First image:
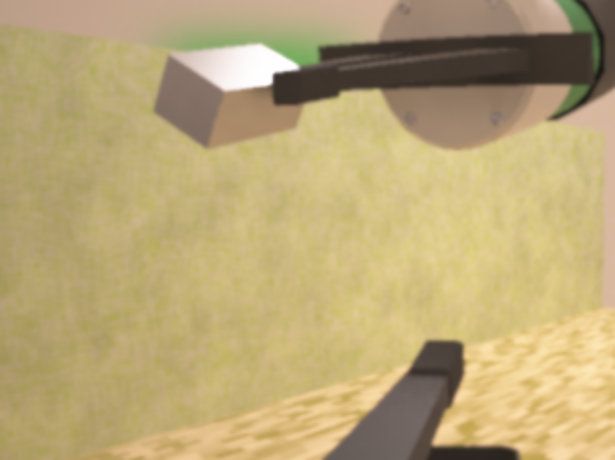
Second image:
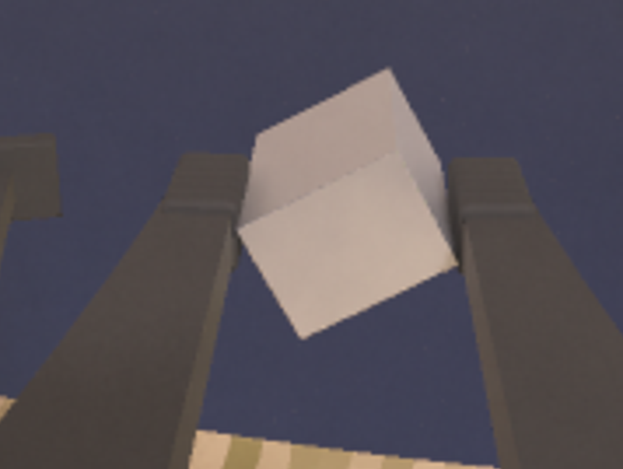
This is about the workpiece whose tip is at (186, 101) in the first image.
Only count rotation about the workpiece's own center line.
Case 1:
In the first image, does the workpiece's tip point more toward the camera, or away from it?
Toward
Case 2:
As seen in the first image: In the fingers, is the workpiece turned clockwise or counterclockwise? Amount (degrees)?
29° clockwise
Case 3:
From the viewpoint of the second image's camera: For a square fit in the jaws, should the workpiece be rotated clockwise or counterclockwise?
Clockwise
